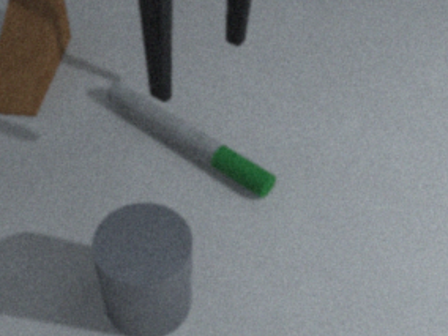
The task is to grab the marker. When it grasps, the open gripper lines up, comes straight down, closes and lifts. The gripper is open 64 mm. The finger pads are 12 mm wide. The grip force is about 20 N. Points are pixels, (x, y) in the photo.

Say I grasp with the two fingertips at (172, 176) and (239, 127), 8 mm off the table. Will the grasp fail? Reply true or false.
false
